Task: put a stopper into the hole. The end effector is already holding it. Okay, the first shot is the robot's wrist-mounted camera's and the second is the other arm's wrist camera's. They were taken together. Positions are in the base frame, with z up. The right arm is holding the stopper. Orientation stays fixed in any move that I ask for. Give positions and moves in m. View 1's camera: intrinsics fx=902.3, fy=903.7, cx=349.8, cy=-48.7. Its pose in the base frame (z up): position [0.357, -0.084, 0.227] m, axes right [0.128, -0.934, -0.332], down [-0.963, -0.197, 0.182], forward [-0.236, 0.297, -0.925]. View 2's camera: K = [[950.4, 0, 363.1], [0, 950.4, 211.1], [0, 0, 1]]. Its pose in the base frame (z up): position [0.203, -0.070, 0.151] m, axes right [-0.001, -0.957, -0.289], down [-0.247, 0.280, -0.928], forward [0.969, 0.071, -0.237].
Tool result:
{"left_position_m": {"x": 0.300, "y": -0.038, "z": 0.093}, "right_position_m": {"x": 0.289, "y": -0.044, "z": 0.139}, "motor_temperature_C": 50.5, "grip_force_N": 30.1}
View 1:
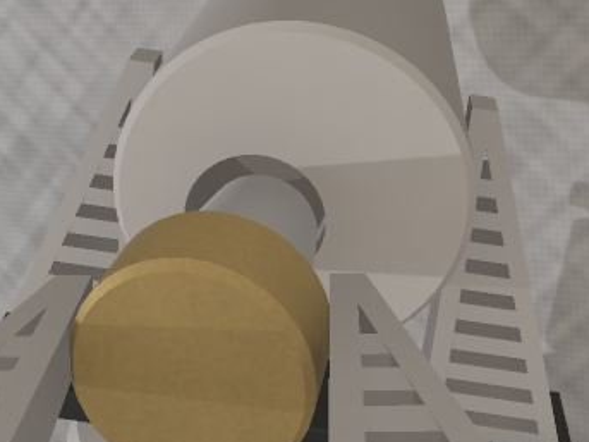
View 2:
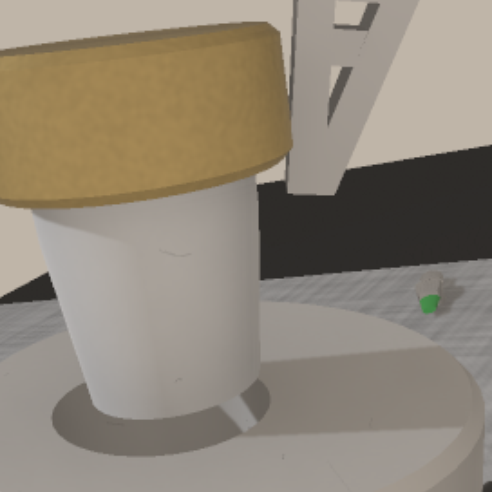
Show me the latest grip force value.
30.1 N
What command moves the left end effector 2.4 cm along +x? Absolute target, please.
{"x": 0.324, "y": -0.038, "z": 0.093}
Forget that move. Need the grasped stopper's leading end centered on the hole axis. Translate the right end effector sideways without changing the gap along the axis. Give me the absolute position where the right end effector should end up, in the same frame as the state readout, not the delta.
{"x": 0.289, "y": -0.043, "z": 0.139}
